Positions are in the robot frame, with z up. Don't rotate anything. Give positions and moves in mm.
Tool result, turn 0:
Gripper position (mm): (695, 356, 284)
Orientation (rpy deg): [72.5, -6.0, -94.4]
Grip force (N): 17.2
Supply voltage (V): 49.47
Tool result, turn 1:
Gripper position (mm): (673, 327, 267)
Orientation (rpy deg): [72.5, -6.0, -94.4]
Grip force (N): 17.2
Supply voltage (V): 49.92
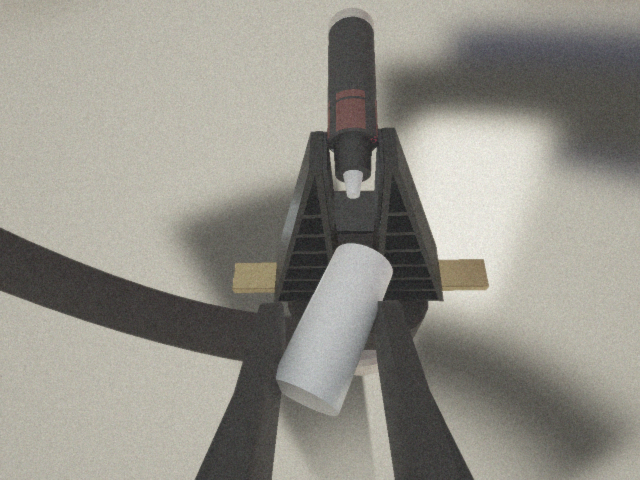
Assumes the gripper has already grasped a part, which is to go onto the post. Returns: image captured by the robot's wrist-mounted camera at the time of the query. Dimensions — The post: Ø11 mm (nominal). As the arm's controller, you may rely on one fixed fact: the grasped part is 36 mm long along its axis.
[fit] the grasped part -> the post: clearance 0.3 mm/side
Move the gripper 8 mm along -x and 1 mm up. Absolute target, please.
(665, 327, 268)
